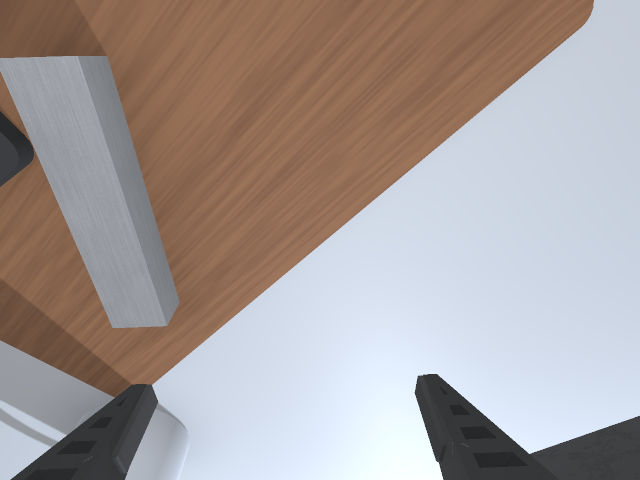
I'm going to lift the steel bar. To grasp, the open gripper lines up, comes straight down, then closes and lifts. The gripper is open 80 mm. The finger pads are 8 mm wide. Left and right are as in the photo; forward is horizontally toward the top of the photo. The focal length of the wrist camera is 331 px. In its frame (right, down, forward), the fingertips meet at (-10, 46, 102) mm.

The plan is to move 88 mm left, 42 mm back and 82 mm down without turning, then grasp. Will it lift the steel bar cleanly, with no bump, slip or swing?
No

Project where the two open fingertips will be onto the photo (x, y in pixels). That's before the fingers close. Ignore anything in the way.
(76, 319) and (215, 314)

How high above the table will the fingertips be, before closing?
14 mm

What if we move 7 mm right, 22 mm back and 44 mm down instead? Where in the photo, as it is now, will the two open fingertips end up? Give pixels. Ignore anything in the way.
(222, 338) and (396, 332)

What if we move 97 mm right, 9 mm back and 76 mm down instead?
(405, 272) and (555, 268)

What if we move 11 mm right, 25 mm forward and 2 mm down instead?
(176, 326) and (463, 317)
